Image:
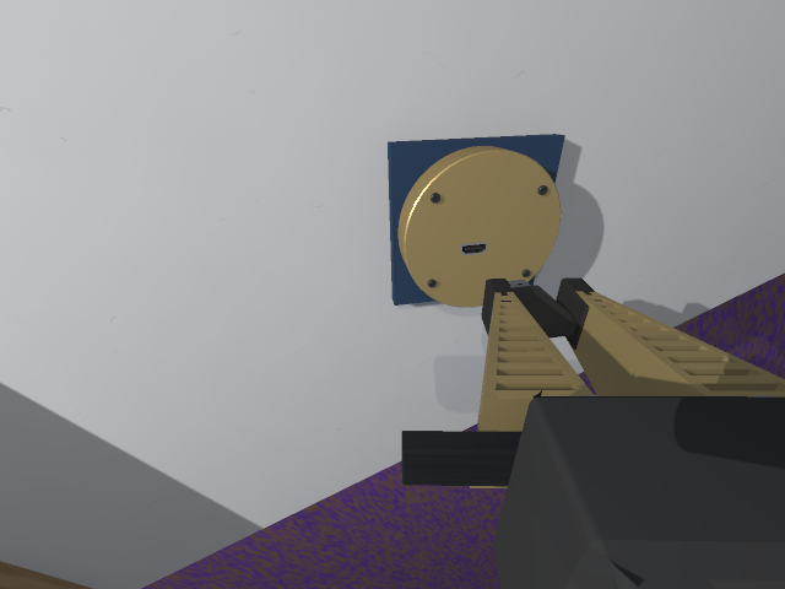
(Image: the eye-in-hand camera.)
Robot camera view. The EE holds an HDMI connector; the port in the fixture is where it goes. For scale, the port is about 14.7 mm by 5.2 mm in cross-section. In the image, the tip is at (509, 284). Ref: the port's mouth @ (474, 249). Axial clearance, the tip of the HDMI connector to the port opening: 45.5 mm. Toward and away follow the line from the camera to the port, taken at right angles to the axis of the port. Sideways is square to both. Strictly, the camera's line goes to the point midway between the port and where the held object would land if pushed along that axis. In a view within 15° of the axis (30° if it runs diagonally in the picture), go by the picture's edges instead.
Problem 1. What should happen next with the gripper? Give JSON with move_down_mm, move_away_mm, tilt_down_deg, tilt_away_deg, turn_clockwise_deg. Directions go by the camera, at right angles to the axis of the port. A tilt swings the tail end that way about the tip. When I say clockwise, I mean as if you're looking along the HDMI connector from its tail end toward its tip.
{"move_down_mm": -0.1, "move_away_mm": 0.0, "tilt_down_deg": 0, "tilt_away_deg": 0, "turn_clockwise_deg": 0}
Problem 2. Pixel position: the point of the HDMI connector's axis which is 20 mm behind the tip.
(531, 306)
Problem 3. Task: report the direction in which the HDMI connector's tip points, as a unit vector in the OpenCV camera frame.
[-0.17, -0.50, 0.85]
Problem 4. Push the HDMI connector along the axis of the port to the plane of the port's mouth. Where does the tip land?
(473, 249)
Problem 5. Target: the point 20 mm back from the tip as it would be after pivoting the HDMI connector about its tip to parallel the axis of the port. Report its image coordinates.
(531, 306)
